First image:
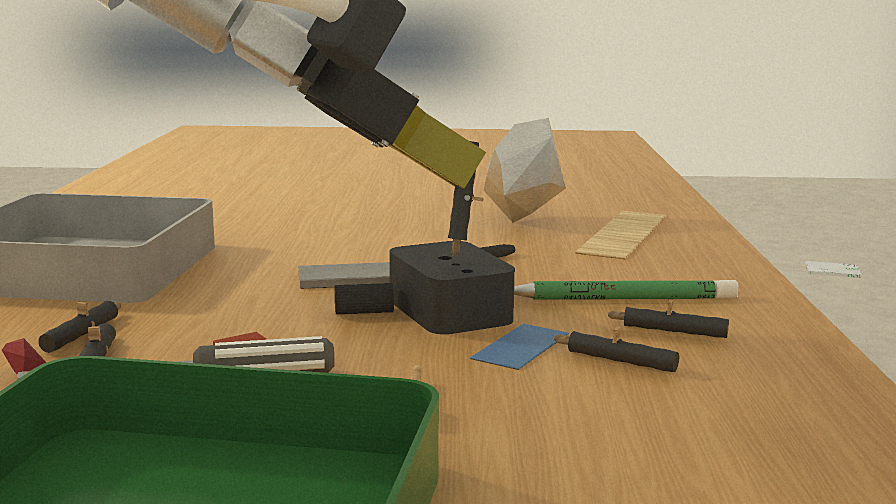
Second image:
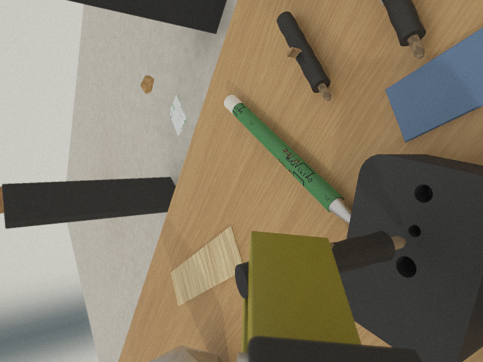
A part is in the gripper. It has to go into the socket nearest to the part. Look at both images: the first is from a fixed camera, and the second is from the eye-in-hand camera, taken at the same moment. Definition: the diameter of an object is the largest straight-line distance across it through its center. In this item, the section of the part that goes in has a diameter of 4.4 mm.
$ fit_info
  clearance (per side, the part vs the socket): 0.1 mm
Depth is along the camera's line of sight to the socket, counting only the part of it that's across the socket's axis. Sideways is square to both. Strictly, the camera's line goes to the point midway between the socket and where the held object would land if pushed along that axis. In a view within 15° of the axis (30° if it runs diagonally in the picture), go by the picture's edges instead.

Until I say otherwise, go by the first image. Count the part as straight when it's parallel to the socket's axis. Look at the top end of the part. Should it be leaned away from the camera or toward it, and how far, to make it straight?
Toward the camera, 11.8 degrees

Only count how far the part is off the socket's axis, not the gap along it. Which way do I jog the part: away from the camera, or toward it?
toward

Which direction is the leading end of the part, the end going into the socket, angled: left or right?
left

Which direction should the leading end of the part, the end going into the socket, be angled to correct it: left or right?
right
